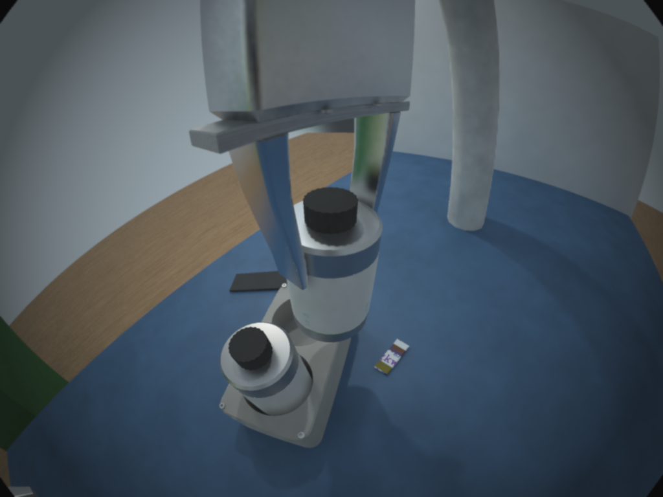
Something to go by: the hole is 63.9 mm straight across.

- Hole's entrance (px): [302, 318]
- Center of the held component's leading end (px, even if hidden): [330, 311]
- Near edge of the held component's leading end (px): [340, 340]
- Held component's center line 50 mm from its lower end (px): [330, 263]
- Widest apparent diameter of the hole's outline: 64 px
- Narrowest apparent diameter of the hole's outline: 50 px
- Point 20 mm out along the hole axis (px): [297, 305]
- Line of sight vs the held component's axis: 36°
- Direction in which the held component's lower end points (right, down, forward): [0.00, 0.77, 0.64]
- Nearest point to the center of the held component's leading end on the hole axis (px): [291, 288]
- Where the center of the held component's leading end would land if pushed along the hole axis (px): [337, 341]
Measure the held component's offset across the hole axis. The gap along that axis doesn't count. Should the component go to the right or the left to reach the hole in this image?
The left
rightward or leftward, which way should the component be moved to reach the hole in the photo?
leftward
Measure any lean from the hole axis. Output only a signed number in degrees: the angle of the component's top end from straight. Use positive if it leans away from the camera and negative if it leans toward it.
-5
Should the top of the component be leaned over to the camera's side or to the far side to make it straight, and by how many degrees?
To the far side, 5 degrees.
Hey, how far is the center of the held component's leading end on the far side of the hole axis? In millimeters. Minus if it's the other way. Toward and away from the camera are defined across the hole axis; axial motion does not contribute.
-37
